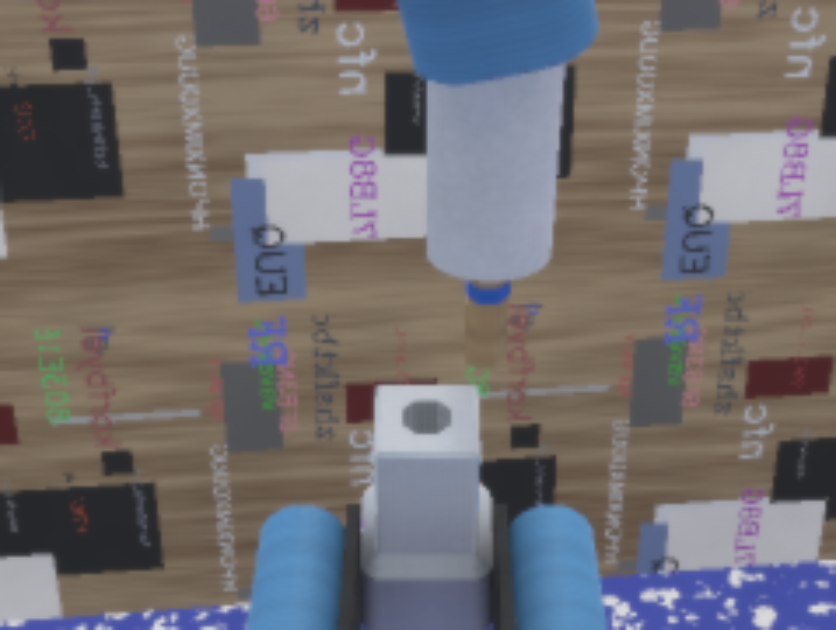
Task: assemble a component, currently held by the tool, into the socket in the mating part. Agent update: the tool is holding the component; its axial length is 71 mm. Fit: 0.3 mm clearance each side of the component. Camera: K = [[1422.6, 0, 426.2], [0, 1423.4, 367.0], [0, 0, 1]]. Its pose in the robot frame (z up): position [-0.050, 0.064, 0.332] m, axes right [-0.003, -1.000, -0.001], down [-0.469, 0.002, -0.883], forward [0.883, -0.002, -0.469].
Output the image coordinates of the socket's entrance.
x=426, y=416

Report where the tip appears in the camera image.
x=485, y=356

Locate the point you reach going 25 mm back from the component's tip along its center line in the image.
x=494, y=110

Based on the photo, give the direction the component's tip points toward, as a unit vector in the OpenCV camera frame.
[0.00, 0.74, 0.67]

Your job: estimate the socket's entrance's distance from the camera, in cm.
11.9 cm

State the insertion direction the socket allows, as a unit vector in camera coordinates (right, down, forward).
[0.00, 0.75, 0.66]

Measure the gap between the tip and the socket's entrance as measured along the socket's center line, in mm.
0.2 mm

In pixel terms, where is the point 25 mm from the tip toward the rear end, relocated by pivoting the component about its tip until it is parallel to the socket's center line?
x=494, y=109

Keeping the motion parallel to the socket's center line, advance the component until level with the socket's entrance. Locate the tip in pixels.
x=485, y=358

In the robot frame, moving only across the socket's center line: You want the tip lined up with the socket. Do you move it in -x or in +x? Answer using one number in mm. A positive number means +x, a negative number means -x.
-7.3

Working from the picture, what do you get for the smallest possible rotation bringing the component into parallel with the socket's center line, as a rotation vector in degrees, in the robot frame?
[0, 0, 0]

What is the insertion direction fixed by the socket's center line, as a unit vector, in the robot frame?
[0.24, 0.00, -0.97]

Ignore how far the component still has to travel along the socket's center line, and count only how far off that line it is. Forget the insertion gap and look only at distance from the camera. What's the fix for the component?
Move it toward the camera.

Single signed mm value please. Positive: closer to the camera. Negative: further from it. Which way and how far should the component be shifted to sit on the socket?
7.6

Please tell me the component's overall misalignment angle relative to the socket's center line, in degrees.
0°
